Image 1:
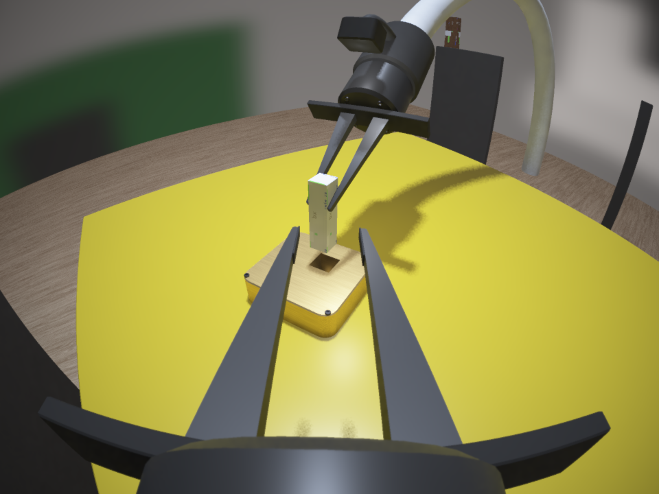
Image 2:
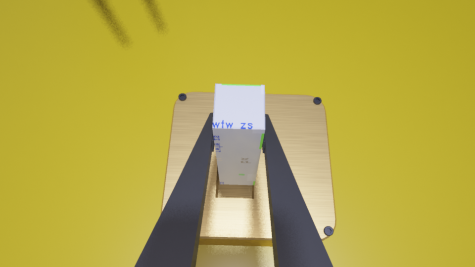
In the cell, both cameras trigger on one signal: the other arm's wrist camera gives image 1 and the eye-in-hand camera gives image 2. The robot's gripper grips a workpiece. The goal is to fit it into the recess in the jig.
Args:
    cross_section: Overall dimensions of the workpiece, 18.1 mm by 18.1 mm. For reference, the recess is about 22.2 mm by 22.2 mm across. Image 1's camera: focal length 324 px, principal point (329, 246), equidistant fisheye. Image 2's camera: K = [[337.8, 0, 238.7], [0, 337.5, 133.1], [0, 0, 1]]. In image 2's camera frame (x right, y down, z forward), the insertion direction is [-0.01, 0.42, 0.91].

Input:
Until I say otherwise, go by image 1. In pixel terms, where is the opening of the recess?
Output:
(324, 262)

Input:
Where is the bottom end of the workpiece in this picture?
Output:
(323, 245)

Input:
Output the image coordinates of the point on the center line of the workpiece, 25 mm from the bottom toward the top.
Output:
(323, 222)

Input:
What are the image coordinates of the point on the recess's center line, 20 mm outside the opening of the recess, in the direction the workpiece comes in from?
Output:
(324, 245)

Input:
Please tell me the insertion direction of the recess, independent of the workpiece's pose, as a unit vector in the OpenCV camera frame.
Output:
[0.00, 0.81, 0.59]

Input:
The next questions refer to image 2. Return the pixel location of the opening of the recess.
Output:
(235, 179)

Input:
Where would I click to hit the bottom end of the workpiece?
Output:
(237, 168)

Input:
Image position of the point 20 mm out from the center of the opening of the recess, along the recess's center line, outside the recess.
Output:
(235, 168)

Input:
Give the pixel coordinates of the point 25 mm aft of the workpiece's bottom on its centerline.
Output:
(238, 151)

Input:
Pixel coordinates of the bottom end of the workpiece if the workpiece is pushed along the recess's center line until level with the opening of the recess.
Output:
(237, 179)

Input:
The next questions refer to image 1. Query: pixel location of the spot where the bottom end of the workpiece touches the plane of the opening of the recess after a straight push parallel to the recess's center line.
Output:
(323, 262)

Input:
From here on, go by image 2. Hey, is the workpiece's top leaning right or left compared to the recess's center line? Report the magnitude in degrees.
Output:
0 degrees

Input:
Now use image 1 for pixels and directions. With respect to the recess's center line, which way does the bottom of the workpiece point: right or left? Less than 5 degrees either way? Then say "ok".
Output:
ok
